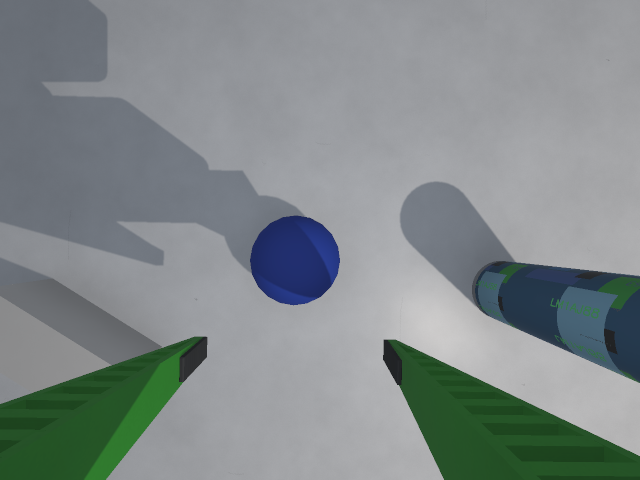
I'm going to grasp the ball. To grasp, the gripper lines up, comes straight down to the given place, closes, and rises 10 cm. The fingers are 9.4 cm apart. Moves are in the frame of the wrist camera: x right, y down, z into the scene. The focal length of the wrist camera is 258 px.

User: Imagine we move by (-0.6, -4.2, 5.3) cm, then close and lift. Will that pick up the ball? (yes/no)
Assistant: yes

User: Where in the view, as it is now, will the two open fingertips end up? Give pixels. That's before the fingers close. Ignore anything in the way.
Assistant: (230, 259) and (357, 262)

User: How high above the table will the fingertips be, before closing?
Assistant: 4.2 cm

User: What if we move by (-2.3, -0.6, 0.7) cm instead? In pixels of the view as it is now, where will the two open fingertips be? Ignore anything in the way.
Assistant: (172, 331) and (340, 334)

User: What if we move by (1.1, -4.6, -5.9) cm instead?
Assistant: (160, 274) and (467, 280)
